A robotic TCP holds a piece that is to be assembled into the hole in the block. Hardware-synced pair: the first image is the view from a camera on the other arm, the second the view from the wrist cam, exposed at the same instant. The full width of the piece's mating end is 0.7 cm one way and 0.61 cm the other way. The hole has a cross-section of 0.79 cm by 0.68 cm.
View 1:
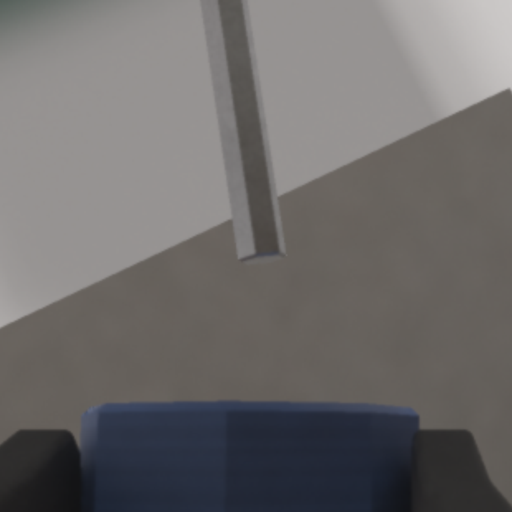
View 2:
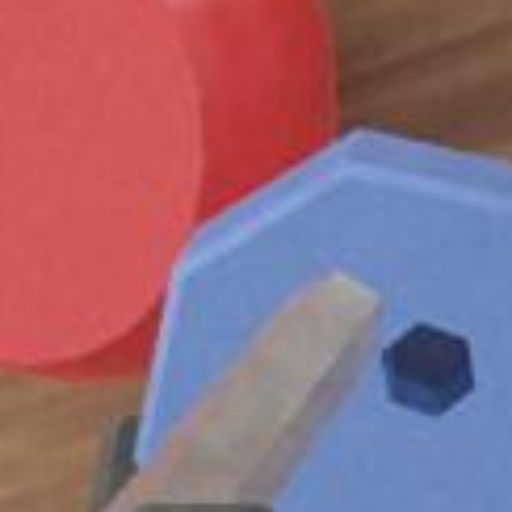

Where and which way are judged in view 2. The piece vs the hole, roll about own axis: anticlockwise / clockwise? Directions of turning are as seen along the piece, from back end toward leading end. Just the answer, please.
Clockwise
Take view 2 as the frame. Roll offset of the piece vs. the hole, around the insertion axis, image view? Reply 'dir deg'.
cw 10
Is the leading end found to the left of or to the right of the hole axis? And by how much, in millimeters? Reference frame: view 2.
Left, 5.4 mm
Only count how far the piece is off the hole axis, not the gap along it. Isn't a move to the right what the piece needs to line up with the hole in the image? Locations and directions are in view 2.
Yes
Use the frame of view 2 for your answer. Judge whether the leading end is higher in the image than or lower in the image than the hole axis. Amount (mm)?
Higher, 9.3 mm
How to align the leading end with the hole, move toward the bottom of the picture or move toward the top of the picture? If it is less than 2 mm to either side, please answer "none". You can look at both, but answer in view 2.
Down
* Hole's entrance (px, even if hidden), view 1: (281, 408)
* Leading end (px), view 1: (262, 260)
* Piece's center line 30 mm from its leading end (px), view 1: (232, 56)
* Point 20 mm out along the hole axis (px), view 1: (283, 254)
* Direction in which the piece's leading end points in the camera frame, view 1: [0.16, 0.98, -0.10]
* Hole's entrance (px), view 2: (428, 370)
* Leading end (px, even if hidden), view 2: (339, 317)
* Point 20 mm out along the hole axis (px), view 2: (417, 445)
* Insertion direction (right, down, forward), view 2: [0.09, -0.20, 0.98]
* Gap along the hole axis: 21.2 mm
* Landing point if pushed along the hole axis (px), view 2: (359, 252)
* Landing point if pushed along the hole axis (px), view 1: (260, 411)
